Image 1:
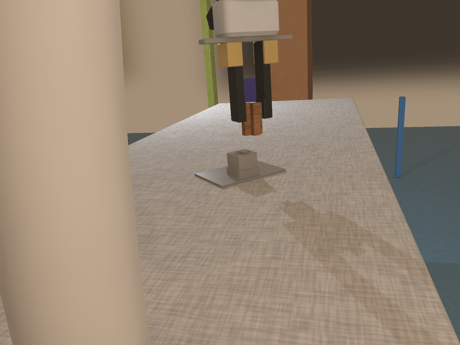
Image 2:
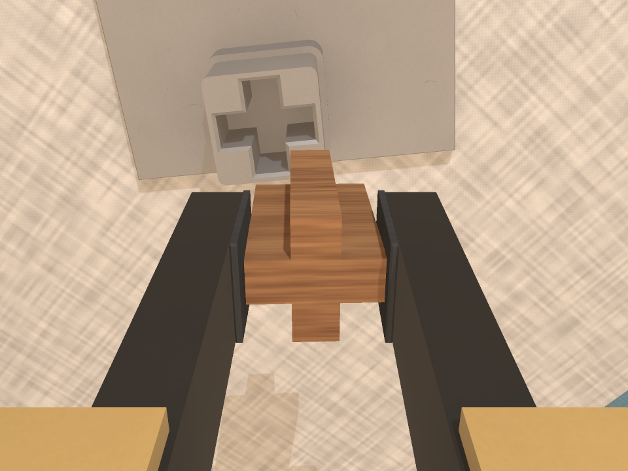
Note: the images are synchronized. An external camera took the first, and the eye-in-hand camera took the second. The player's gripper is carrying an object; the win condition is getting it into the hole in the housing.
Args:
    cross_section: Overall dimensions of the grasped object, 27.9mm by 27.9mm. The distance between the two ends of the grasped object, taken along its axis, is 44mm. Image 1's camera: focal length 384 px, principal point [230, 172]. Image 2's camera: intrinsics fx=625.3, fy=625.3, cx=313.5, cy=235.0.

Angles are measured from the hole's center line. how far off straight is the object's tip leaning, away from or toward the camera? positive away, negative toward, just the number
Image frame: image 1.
-3°
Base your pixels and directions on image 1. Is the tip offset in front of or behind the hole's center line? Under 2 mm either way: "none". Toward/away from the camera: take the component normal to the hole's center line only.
in front
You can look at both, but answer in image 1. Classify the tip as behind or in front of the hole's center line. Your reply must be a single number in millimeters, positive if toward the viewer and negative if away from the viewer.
3.9
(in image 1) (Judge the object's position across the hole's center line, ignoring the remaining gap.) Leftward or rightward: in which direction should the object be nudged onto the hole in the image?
Leftward
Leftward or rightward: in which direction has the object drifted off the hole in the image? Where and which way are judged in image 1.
Rightward
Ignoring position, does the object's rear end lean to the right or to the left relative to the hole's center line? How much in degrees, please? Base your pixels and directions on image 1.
0 degrees
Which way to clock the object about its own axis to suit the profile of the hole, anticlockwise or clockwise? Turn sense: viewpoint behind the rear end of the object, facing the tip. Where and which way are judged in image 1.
anticlockwise
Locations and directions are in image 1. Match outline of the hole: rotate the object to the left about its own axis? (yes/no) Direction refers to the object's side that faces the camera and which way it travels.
no
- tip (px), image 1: [252, 134]
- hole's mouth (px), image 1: [241, 152]
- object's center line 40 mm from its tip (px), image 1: [251, 105]
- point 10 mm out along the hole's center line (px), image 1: [241, 145]
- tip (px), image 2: [310, 201]
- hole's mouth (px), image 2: [265, 128]
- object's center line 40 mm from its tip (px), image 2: [315, 272]
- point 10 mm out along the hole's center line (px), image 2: [263, 139]
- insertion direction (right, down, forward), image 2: [0.00, -0.45, 0.89]
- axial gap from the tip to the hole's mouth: 26.6 mm
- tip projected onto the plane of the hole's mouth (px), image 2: [310, 166]
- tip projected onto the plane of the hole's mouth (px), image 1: [253, 152]
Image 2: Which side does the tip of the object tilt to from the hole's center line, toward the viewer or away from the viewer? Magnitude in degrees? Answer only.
away, 3 degrees
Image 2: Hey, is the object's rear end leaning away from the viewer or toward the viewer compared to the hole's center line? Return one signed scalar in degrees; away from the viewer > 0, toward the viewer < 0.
-3
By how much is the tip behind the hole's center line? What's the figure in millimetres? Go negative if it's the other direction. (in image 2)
9.8
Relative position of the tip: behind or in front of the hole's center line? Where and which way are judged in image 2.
behind
